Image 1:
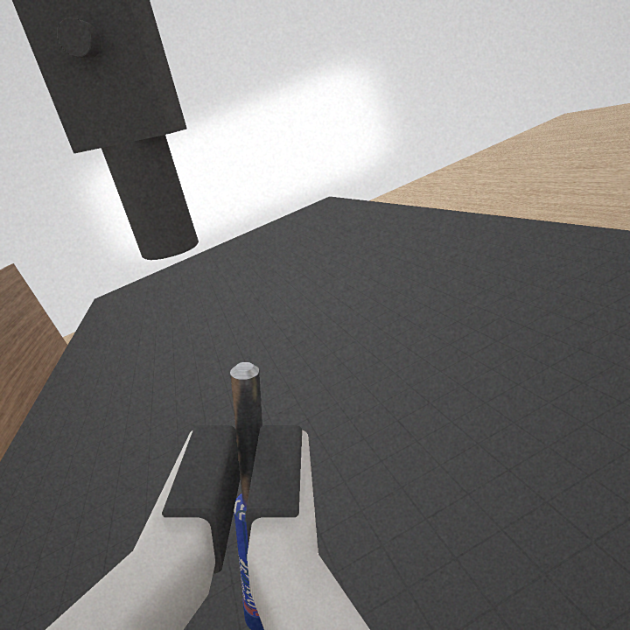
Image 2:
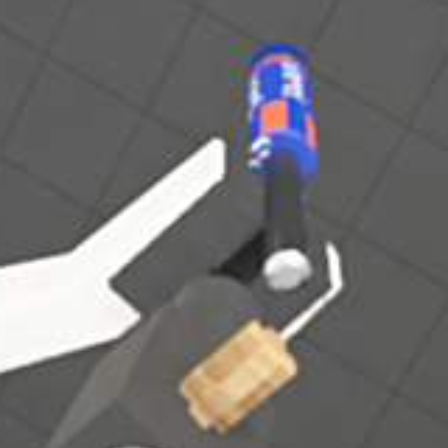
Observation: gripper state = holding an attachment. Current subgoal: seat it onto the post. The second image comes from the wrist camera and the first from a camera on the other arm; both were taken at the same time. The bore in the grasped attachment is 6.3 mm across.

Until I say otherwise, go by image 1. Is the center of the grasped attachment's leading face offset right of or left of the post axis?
Left
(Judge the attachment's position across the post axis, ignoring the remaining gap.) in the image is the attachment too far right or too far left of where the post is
too far left
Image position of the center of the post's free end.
[244, 366]
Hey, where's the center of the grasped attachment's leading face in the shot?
[171, 250]
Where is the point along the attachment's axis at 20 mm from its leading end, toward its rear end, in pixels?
[129, 129]
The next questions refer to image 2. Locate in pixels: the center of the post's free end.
[287, 275]
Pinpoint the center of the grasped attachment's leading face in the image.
[217, 317]
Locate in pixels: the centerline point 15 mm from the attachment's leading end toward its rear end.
[192, 373]
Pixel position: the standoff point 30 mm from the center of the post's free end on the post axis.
[293, 402]
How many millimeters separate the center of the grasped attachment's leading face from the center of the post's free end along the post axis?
24.4 mm
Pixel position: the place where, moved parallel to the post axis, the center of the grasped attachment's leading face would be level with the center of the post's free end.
[222, 223]
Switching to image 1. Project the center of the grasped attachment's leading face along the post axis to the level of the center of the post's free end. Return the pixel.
[187, 368]
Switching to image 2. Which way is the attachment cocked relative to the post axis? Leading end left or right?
Right
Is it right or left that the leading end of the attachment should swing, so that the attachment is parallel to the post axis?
Left
